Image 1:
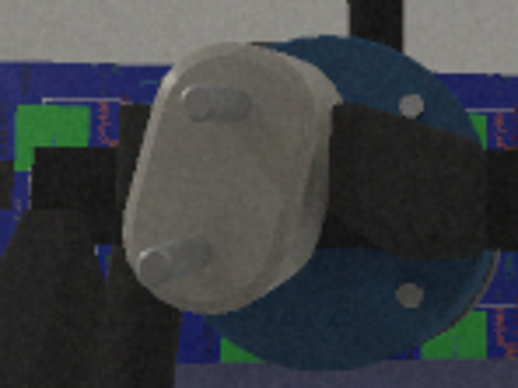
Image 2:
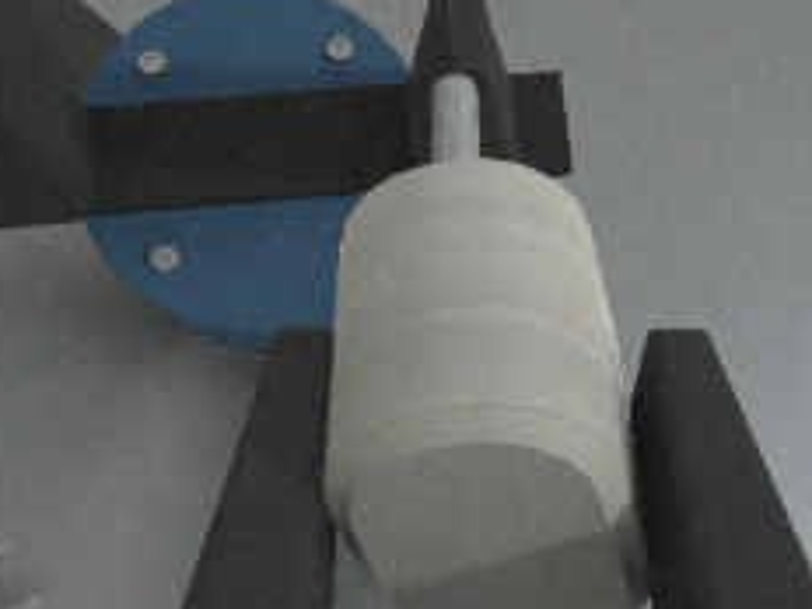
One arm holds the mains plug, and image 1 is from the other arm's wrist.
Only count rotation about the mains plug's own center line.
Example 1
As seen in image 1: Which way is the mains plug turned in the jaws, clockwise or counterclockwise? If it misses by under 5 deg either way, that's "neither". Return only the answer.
Clockwise

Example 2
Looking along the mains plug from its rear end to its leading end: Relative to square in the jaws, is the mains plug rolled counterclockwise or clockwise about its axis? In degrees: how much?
Counterclockwise, 15 deg

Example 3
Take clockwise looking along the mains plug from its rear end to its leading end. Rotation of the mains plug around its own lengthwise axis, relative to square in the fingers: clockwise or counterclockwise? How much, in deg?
Counterclockwise, 15 deg

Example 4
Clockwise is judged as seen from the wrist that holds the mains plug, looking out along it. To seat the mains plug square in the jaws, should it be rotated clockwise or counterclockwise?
Clockwise
